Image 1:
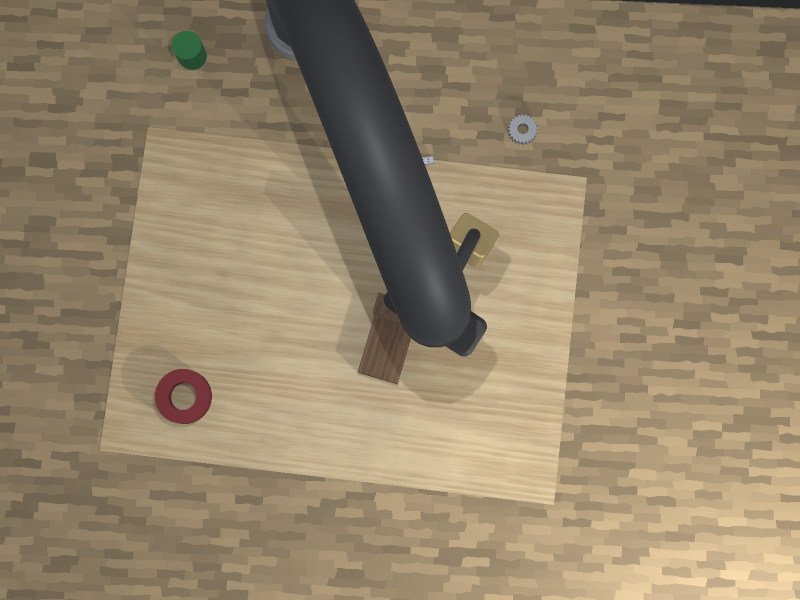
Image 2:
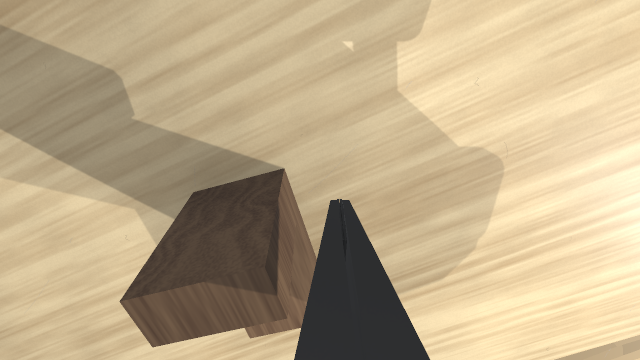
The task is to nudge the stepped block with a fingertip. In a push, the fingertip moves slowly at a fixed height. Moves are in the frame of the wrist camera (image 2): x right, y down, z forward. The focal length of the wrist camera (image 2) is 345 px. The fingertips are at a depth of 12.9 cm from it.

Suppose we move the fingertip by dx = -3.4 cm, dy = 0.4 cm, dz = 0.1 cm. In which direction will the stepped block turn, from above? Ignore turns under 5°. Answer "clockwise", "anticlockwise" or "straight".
anticlockwise

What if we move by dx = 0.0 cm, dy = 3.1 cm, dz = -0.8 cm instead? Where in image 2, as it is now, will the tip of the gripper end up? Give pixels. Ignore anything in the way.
(339, 308)
